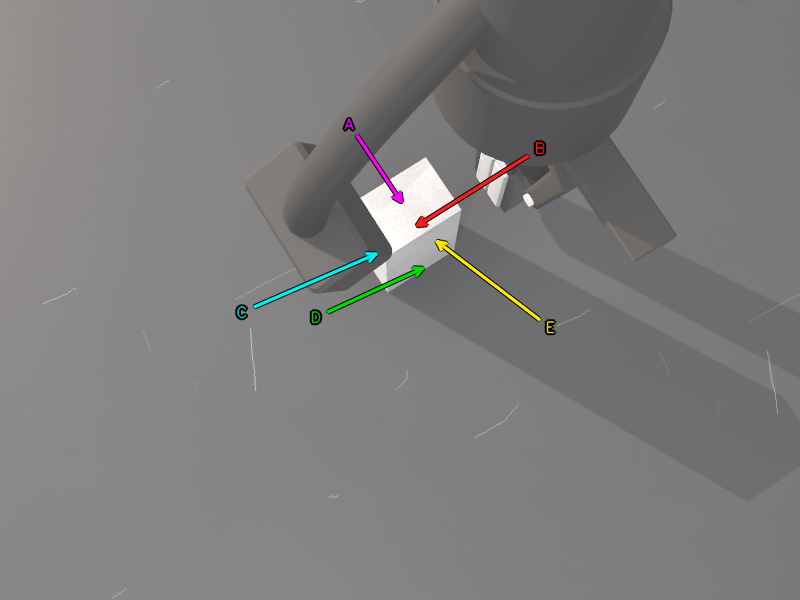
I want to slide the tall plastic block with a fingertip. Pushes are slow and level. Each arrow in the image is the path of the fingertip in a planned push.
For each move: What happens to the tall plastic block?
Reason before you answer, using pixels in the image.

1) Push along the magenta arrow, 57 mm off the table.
Center of mass: [405, 228]
Path: [357, 135] to [401, 201]
The push is 57 mm up, and the edge of the base is 12 mm past the center of mass.
Tipping takes table friction over about 0.2, and most tables have more.
Answer: It starts to tip over.
